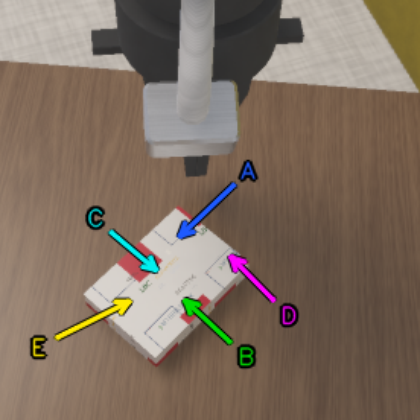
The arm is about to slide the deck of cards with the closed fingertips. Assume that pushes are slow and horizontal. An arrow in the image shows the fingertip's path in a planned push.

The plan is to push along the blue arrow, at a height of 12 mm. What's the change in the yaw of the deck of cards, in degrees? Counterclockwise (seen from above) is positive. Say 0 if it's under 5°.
10
